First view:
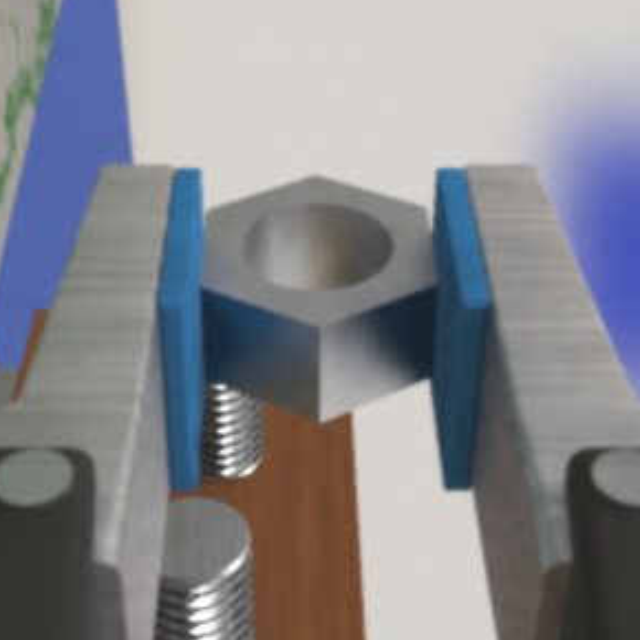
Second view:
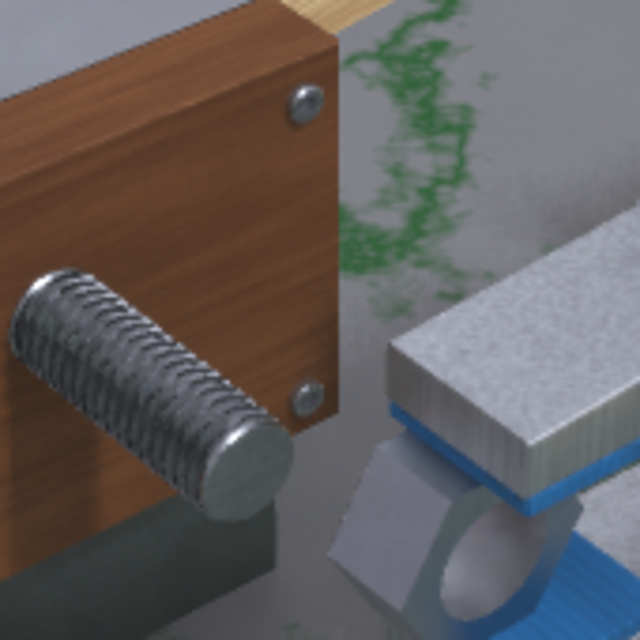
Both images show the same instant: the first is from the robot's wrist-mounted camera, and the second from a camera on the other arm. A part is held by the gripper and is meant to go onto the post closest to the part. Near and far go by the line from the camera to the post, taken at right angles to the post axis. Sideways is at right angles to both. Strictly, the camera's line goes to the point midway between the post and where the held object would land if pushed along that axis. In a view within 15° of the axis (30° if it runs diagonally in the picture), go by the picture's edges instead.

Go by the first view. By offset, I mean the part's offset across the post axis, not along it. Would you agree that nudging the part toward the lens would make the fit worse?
Yes

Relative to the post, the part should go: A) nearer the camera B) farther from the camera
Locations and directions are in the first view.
B

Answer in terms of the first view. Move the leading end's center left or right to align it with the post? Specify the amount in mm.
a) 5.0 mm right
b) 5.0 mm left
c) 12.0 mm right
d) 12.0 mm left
d

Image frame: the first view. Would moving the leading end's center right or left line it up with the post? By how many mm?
left, 12.0 mm

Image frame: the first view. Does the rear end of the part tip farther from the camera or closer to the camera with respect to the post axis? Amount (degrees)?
closer, 1 degree

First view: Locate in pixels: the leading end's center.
(317, 339)

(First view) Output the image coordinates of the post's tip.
(192, 536)

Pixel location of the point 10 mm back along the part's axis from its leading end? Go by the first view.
(317, 246)

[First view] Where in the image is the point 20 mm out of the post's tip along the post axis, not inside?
(183, 378)

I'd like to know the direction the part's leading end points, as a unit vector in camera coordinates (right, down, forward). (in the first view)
[0.01, 0.82, 0.57]

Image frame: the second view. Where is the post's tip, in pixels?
(249, 473)

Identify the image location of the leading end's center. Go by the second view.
(418, 502)

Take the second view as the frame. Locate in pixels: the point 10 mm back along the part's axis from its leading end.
(492, 557)

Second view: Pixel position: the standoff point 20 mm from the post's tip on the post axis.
(379, 577)

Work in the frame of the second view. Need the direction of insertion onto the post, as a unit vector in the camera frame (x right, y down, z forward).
[-0.64, -0.46, 0.61]

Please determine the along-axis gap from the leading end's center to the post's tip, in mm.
24.8 mm

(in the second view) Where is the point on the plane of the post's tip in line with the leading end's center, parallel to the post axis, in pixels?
(251, 373)

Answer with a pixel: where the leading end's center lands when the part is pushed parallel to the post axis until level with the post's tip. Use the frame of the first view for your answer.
(315, 540)

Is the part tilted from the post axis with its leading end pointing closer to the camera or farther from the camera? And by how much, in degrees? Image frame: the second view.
closer, 1 degree

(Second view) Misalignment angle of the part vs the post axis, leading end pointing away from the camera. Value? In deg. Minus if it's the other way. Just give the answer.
-1
